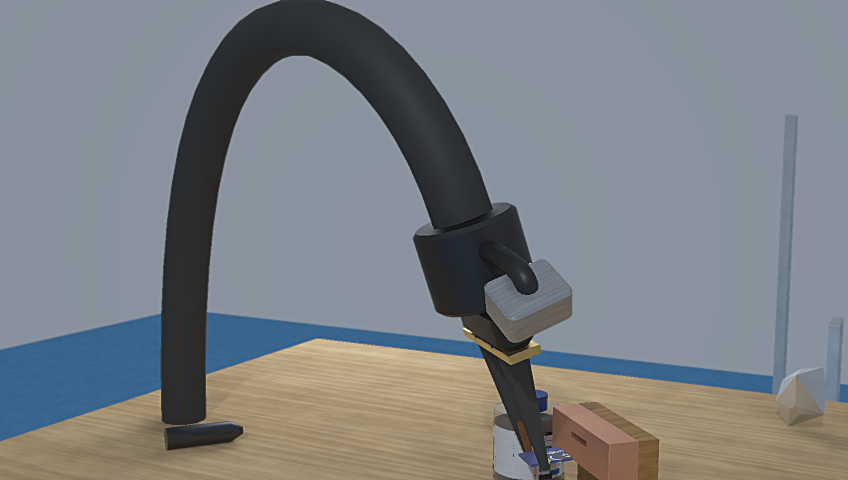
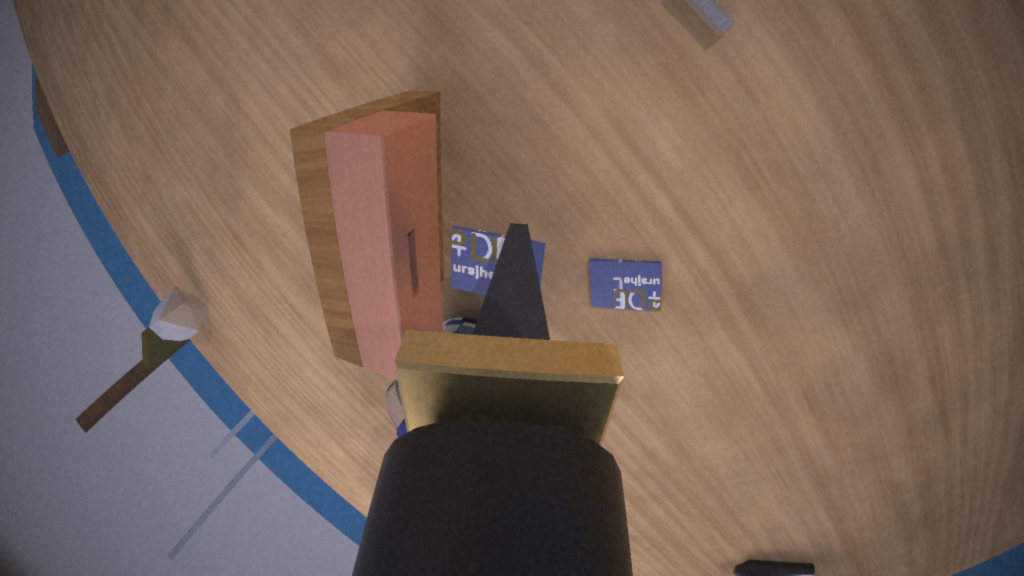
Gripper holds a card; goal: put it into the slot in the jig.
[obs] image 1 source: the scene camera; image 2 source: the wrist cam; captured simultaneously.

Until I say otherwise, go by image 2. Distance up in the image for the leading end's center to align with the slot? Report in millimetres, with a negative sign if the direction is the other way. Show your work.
Leading end at (451, 257), slot at (413, 265)
Gap along the axis ≈ 9.8 mm
Pushed straight in, it lands at (427, 251)
Its miss has a component of 16.4 px up in the image
Scale that way ≈ 2.88 px/mm
Offset = 16.4 / 2.88 = 5.7 mm
=> -5.7
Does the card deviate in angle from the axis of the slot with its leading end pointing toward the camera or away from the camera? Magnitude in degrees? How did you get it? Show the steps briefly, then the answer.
If it were straight, the card would be seen about 66° from end-on
It's seen about 70° from end-on
Its back end leans 70 - 66 = 4° away from the camera, so its leading end points toward the camera
=> 4° toward
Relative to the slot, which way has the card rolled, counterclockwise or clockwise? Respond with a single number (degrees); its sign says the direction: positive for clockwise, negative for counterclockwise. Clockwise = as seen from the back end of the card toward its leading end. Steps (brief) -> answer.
Across its leading end, its midline runs from (451, 226) to (452, 285)
Matched to the slot, that would run from (451, 226) to (452, 285)
So it's rolled about 0°
=> 0
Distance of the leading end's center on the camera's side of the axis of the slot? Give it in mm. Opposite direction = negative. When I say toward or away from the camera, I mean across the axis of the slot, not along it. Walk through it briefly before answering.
Image 2: leading end at (451, 257), slot at (413, 265)
Image 1: leading end at (566, 453), slot at (578, 439)
Let g be the gap along the axis, d the offset away from image 2's camera, and s the offset downward in image 2
s ≈ -5.7 mm
In image 2 it looks 12.3 mm out along the axis: 0.88 g + 0.47 d + 0.01 s = 12.3
In image 1 it looks 9.2 mm across the axis (down is positive): 0.59 d - 0.81 s = 9.2
Solving: g = 9.9 mm, d = 7.8 mm
=> -7.8
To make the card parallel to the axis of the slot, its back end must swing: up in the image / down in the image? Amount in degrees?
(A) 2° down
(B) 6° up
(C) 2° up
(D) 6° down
A
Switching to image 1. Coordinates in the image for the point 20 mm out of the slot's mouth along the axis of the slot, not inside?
(552, 441)
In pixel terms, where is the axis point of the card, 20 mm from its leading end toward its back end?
(540, 457)
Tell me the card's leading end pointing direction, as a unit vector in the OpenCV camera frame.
[0.97, -0.10, 0.24]
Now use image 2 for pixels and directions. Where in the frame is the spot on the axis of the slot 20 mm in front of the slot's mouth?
(466, 278)
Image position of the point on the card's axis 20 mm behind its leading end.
(507, 268)
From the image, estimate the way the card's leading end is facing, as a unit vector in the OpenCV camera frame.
[-0.96, -0.21, 0.20]
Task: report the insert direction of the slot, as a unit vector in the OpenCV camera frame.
[-0.93, -0.24, 0.27]
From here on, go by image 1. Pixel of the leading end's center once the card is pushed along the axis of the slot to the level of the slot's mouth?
(578, 452)
